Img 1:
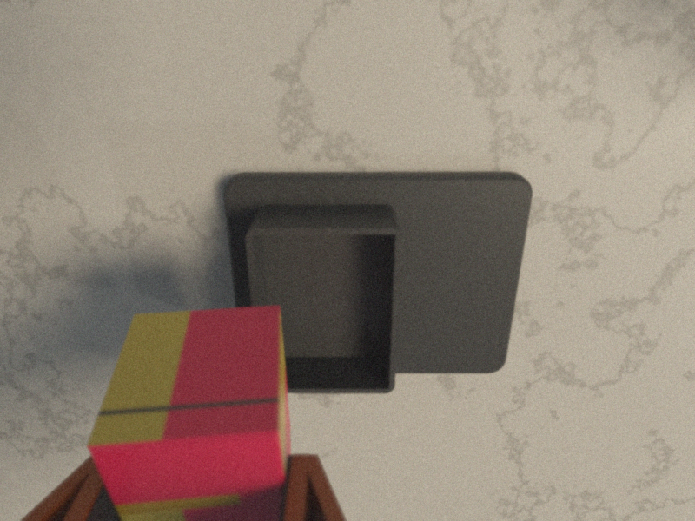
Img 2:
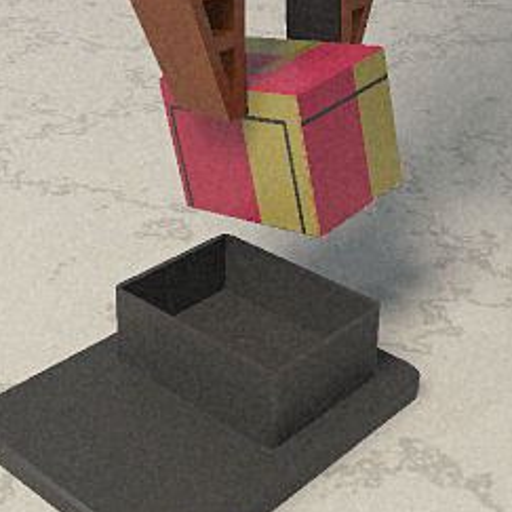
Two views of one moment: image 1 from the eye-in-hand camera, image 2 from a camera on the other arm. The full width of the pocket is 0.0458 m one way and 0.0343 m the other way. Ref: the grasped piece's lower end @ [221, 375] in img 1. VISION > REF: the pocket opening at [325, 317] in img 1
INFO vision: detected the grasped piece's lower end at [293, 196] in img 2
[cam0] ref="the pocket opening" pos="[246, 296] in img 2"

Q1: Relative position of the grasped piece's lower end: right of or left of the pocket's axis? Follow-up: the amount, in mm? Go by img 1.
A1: 22 mm left
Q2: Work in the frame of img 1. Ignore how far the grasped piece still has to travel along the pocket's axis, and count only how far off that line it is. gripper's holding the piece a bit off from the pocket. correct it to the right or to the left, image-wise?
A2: to the right
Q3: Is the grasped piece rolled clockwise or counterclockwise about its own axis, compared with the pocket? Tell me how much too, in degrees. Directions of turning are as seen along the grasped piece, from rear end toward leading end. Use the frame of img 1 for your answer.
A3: 0°
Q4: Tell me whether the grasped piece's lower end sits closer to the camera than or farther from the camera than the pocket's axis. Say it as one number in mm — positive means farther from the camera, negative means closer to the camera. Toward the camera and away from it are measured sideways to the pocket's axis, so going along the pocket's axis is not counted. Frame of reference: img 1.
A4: 14
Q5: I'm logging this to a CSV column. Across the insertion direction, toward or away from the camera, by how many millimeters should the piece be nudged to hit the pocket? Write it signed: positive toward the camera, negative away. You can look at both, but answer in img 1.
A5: 14
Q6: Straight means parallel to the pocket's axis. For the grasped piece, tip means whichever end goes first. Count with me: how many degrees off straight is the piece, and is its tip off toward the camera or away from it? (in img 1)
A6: 8 degrees, toward the camera.
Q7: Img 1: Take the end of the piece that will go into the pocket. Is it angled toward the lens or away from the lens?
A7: Toward the lens
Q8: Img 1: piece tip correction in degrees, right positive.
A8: 8
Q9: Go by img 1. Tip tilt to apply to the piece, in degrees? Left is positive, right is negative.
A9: -8°
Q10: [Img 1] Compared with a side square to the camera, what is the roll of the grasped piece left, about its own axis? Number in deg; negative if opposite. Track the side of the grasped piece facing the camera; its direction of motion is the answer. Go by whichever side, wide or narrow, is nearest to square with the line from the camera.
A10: 13
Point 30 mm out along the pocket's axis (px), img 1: [319, 393]
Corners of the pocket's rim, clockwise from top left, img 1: [251, 234], [395, 234], [389, 389], [264, 388]
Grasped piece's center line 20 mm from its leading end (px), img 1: [212, 447]
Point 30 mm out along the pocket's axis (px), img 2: [249, 174]
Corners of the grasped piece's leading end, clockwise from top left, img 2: [192, 207], [270, 161], [398, 184], [321, 238]
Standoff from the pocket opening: 14 mm
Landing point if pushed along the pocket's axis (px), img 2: [291, 246]
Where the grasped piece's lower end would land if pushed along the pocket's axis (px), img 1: [233, 343]
